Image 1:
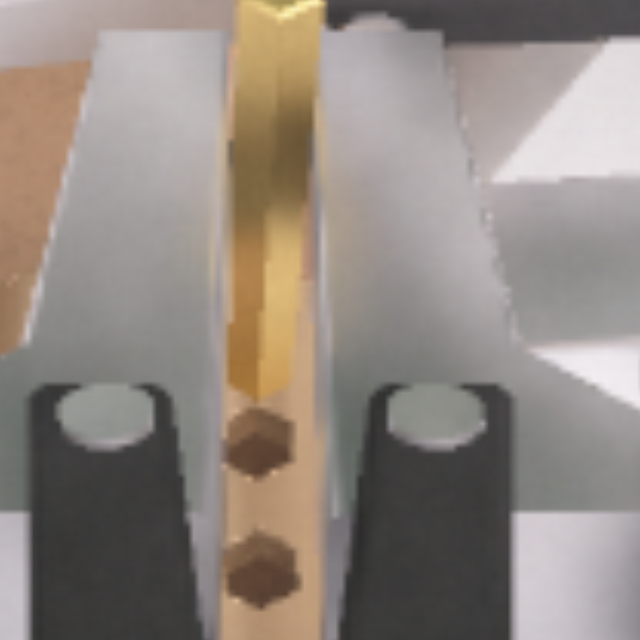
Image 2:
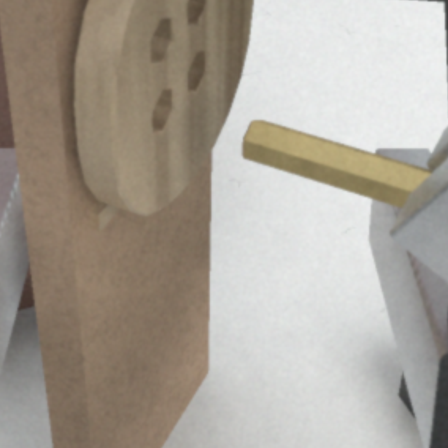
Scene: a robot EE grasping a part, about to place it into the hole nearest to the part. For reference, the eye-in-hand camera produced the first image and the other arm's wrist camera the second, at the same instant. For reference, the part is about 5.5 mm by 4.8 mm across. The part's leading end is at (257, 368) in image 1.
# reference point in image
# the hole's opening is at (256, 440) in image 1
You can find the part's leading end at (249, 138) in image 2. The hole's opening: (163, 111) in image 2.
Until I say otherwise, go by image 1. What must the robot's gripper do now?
It's lined up and straight, so slide it straight in.
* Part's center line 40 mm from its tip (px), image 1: (275, 75)
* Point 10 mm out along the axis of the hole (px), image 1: (255, 380)
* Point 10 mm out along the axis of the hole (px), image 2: (236, 133)
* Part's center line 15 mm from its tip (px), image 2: (366, 173)
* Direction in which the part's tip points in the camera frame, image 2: [-0.88, -0.27, 0.38]
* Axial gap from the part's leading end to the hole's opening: 12 mm
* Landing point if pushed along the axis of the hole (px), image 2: (163, 111)
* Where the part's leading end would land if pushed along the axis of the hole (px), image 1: (257, 440)
